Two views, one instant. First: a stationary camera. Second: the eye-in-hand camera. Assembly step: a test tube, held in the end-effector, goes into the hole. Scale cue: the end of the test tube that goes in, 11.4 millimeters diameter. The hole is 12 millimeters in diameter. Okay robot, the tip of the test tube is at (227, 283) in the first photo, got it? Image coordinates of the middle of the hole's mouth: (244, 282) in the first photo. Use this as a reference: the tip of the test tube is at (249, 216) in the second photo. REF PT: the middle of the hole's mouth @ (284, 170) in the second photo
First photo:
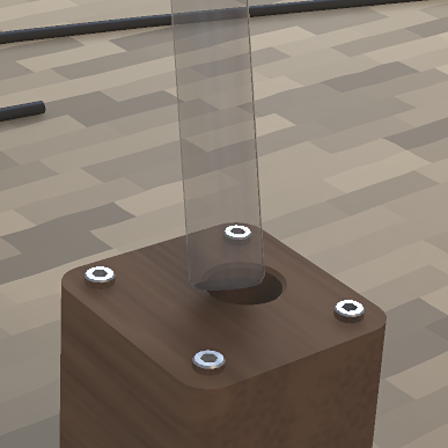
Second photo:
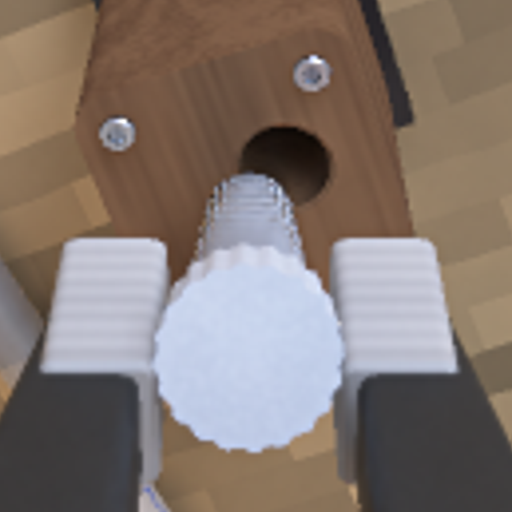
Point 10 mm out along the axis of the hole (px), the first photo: (248, 225)
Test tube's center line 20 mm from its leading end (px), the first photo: (219, 151)
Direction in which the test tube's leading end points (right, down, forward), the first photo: [0.05, 0.99, 0.11]
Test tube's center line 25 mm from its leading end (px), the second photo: (249, 241)
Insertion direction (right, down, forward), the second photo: [0.00, -0.45, 0.89]
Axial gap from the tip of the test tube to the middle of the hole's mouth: 3.3 mm
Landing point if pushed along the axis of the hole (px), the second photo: (249, 204)
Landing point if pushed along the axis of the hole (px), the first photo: (226, 302)

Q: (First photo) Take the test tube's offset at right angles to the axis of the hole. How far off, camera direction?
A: 6.3 mm too close to the camera.

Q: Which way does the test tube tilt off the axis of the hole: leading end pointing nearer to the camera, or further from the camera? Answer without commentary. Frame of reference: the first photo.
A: Nearer

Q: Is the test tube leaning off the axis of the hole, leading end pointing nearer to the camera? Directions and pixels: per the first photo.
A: Yes

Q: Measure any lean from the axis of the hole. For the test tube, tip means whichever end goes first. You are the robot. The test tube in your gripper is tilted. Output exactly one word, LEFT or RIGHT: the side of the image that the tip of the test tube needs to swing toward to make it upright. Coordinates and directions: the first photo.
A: LEFT

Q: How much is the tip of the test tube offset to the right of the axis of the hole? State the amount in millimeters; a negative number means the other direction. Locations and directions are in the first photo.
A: -2.5

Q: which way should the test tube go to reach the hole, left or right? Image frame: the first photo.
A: right

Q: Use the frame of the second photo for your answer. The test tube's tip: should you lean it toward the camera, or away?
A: toward

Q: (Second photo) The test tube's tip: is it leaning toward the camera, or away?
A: away
